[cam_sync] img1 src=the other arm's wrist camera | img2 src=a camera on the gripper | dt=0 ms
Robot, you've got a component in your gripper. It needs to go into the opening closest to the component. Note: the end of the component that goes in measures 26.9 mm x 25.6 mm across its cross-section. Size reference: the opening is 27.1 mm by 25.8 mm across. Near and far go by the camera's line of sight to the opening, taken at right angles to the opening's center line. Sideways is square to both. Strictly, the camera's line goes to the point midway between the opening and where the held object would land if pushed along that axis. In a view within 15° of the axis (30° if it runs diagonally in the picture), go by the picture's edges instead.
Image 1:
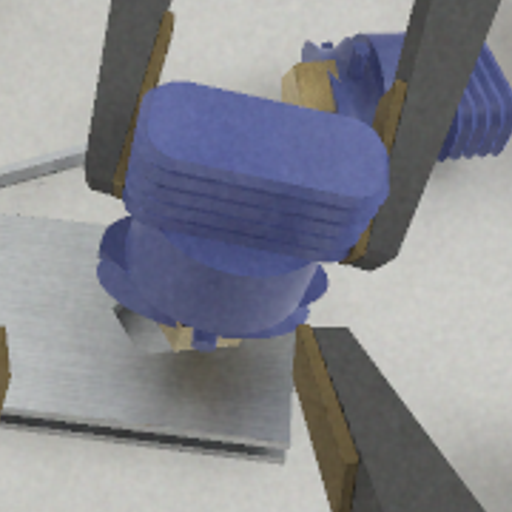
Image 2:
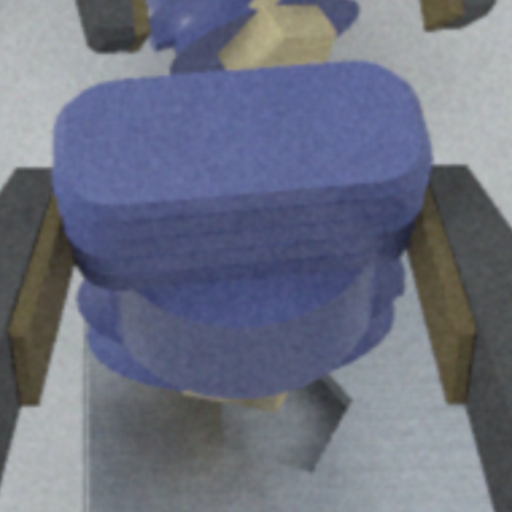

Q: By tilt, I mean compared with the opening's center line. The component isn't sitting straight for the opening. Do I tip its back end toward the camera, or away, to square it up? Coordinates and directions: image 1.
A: Away

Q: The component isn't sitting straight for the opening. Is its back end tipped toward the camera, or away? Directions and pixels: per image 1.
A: Toward

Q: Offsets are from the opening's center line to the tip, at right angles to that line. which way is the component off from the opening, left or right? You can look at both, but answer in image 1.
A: right

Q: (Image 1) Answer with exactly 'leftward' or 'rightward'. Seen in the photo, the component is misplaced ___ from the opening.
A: rightward

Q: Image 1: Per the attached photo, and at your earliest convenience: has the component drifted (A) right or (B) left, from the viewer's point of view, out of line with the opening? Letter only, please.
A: A

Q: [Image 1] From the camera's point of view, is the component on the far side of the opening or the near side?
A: The near side

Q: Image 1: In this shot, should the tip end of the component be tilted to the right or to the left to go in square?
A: It should be tilted to the right.

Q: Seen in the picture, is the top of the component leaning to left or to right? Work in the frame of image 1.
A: right

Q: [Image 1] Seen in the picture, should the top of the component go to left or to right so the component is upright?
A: left
